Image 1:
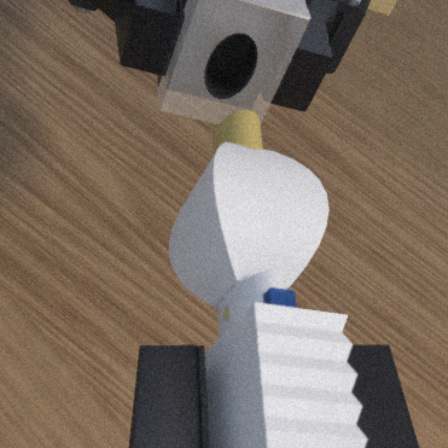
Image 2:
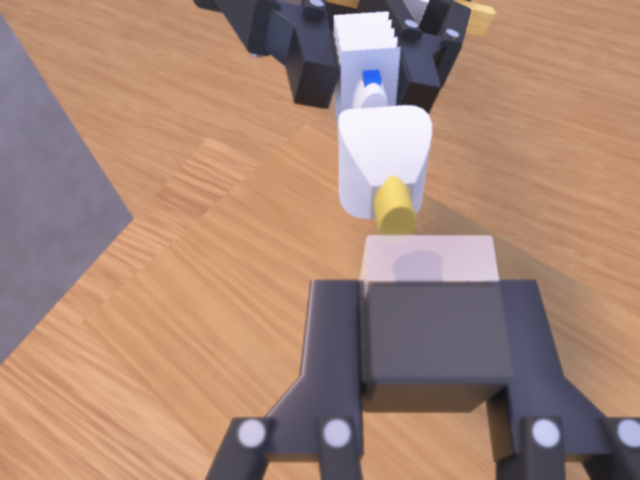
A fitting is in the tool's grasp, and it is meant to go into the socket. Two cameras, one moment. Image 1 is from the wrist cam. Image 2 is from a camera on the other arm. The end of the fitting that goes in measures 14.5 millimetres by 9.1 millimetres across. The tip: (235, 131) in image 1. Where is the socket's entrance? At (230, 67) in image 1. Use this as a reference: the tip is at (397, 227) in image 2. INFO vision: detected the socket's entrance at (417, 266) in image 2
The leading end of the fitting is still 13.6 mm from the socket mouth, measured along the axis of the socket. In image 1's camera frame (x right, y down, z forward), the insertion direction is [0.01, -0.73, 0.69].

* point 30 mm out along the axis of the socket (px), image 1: (243, 146)
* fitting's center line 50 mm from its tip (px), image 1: (254, 344)
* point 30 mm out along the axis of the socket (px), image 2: (408, 153)
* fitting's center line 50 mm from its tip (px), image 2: (369, 105)
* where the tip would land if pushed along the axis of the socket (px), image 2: (401, 279)
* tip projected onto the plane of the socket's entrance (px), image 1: (230, 97)

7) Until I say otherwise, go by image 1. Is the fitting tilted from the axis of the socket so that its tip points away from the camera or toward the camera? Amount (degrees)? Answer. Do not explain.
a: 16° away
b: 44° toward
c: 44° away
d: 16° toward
d

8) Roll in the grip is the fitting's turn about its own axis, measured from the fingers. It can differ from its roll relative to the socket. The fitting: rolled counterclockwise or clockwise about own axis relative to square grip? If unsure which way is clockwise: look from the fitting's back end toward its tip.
clockwise

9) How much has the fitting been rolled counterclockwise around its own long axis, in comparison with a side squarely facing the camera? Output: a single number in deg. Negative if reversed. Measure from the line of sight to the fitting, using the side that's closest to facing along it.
-27

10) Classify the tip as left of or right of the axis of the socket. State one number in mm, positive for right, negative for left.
-1.1

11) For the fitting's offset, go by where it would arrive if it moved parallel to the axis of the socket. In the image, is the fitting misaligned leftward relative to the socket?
Yes

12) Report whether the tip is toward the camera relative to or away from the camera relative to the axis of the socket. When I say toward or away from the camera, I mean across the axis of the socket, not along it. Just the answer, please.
away

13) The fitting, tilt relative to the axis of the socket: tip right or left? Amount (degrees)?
right, 3°

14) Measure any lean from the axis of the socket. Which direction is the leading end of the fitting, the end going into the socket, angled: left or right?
right
